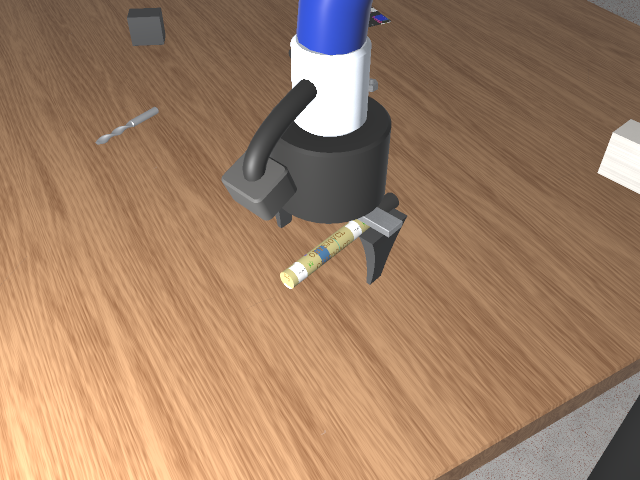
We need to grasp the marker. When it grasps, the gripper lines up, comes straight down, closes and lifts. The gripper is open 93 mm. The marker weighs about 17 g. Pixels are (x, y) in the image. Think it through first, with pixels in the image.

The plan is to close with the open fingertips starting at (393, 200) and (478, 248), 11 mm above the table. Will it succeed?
Way in: a finger hits the marker at (387, 197).
Answer: No
